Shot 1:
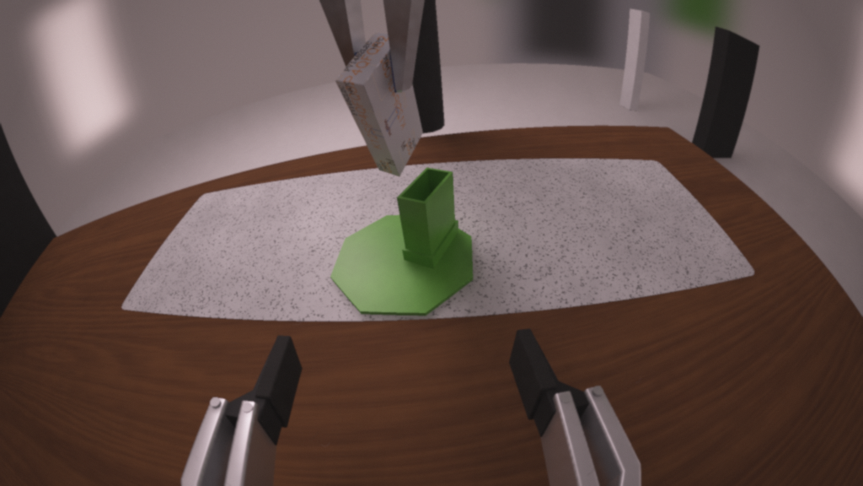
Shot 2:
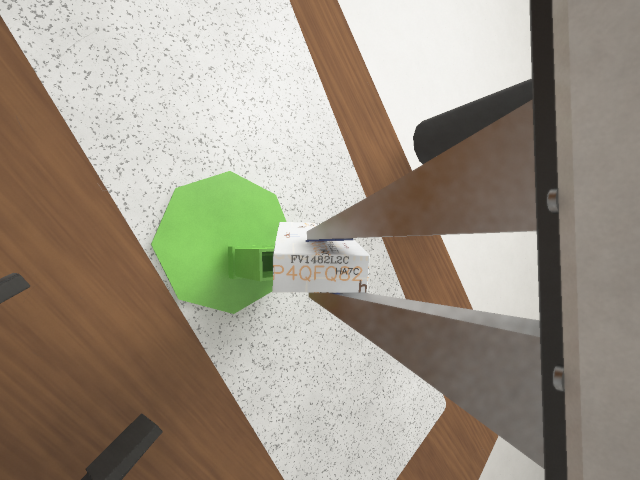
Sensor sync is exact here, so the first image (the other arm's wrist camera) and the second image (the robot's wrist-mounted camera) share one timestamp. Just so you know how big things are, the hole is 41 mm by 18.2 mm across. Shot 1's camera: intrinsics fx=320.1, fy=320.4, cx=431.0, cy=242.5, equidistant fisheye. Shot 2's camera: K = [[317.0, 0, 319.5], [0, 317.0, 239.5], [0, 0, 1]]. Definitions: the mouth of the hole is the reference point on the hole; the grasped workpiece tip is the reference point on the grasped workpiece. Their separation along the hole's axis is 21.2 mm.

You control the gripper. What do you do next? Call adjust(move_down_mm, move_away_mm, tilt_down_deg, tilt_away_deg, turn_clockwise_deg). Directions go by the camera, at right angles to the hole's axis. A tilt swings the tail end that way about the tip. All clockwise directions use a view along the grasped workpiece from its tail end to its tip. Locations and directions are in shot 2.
adjust(20.3, -3.5, -13, 29, 0)
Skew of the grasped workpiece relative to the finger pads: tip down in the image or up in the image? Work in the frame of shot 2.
up
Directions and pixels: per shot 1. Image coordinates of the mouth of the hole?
[426, 183]
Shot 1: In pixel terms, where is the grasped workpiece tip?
[401, 151]
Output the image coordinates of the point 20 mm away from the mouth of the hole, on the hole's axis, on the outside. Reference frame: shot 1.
[423, 158]
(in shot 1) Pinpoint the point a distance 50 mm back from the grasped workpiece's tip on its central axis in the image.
[386, 106]
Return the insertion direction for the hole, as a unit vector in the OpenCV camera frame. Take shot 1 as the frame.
[0.08, 0.75, 0.66]
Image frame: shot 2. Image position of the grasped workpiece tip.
[308, 234]
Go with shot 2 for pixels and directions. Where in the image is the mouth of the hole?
[288, 263]
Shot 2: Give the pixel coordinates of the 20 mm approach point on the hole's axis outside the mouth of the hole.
[302, 264]
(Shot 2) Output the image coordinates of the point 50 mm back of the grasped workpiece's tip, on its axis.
[313, 251]
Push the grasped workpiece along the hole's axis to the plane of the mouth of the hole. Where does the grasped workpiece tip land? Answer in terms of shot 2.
[292, 235]
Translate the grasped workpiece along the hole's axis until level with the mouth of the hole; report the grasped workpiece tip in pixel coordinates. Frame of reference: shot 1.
[405, 176]
